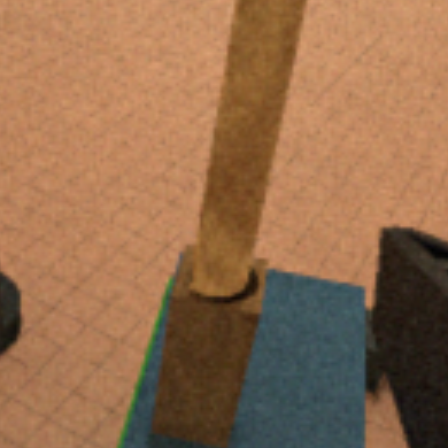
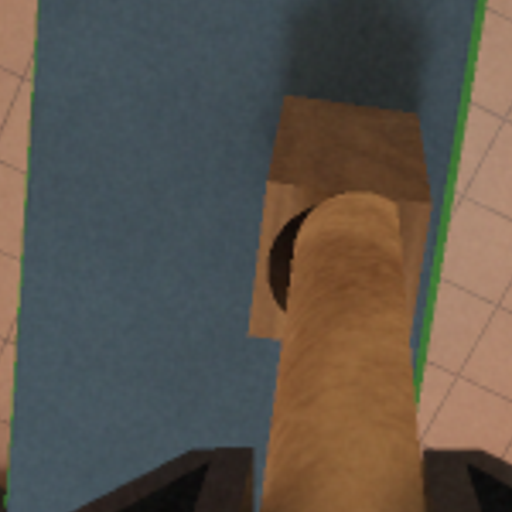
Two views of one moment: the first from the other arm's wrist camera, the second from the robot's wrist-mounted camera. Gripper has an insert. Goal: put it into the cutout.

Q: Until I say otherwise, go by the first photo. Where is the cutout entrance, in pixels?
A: (221, 277)

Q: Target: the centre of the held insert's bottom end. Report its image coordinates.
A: (212, 276)

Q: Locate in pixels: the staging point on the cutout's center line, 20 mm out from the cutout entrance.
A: (236, 200)

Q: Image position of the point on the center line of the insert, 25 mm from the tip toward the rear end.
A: (230, 178)

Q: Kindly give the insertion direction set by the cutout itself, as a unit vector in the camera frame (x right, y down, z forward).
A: [-0.14, 0.85, 0.52]

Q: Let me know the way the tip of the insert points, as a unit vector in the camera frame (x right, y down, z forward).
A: [-0.14, 0.83, 0.53]

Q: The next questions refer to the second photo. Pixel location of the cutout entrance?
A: (338, 270)

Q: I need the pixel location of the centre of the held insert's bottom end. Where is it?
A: (359, 253)

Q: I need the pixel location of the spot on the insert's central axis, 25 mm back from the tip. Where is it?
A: (359, 327)

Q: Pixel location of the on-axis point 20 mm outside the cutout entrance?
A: (336, 333)

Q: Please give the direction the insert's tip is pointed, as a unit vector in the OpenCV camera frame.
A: [-0.01, -0.35, 0.94]

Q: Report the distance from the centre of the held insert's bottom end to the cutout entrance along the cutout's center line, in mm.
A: 2.3 mm

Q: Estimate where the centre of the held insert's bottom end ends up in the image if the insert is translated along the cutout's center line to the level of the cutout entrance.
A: (359, 247)

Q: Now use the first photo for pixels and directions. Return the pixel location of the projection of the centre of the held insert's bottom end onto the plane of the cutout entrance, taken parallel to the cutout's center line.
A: (210, 284)

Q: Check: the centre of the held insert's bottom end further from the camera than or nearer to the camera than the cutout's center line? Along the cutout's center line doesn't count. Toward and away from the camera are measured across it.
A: nearer

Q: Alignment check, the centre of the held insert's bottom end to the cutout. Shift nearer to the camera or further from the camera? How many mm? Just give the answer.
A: further, 3.2 mm

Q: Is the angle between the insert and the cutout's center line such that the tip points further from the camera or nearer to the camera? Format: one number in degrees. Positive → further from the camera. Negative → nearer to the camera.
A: 1

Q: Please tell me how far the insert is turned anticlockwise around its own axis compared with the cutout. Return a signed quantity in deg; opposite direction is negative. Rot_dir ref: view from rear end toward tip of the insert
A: 8

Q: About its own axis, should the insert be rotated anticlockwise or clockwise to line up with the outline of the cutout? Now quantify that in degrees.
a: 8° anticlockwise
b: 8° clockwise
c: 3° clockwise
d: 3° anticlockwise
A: b

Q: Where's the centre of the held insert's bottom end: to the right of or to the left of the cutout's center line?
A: left

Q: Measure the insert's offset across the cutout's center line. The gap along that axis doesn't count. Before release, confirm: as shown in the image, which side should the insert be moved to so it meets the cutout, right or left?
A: Right

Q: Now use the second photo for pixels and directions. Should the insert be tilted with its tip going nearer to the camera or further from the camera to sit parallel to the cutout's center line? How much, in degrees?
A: nearer, 1°
